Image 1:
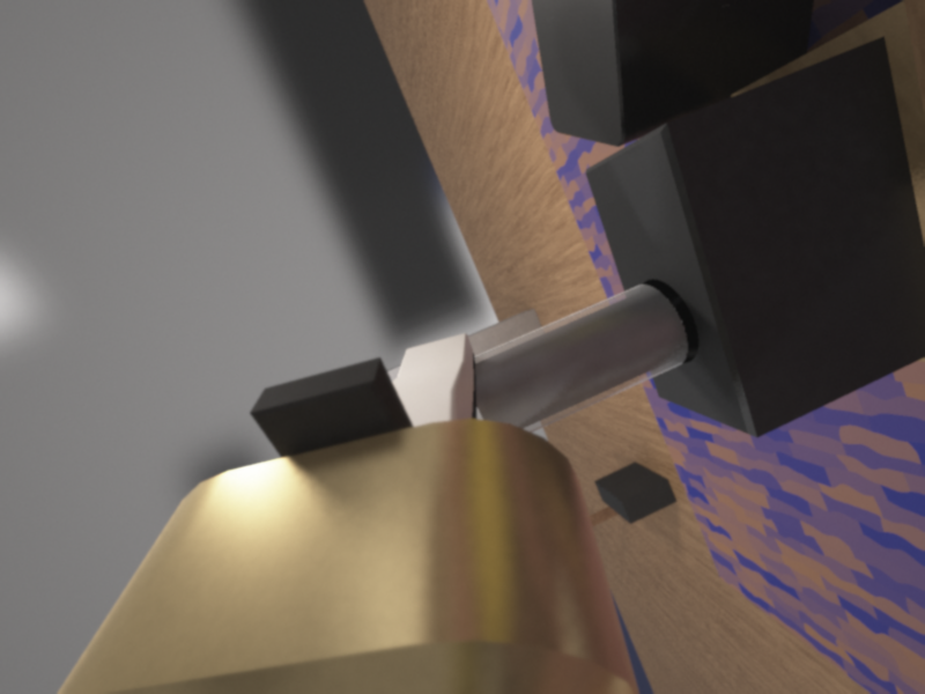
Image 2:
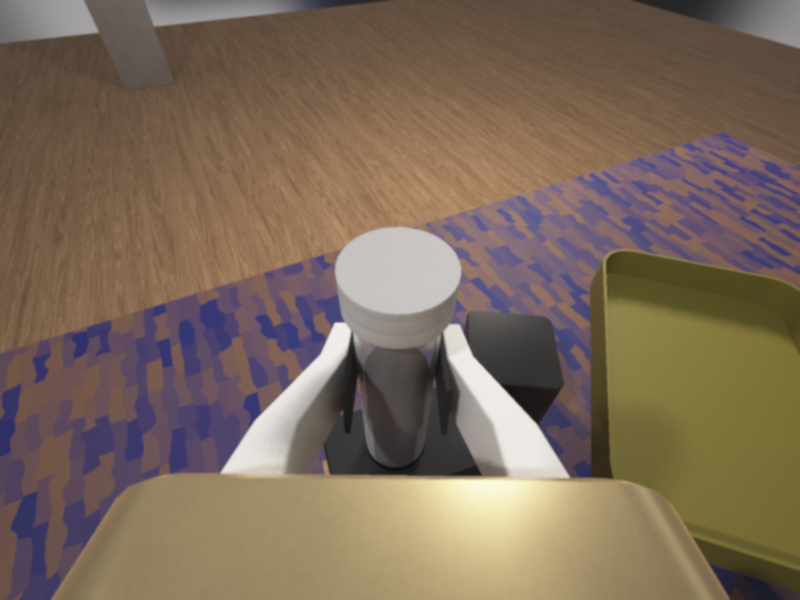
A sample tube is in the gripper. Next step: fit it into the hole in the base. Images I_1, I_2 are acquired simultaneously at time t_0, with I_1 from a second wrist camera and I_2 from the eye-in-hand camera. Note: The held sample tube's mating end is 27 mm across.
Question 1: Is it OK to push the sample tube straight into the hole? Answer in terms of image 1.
Yes. It's lined up and straight, so slide it straight in.

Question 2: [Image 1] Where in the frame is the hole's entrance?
[666, 321]

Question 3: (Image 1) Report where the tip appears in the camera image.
[659, 324]

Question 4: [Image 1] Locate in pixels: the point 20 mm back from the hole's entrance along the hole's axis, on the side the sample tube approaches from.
[608, 347]

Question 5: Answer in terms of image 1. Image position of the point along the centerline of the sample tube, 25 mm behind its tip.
[586, 356]

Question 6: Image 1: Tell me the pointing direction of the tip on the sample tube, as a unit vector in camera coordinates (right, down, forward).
[0.91, -0.39, 0.09]

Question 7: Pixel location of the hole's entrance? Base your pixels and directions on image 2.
[395, 440]

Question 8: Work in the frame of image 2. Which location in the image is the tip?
[395, 438]

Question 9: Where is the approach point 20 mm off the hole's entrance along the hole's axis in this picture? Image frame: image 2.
[395, 421]

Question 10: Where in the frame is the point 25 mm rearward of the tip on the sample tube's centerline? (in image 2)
[395, 413]

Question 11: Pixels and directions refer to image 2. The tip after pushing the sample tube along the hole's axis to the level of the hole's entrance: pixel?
[395, 440]

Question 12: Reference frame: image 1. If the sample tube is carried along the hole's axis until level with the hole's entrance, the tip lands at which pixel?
[666, 321]

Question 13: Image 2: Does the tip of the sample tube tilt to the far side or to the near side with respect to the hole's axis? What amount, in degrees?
0°
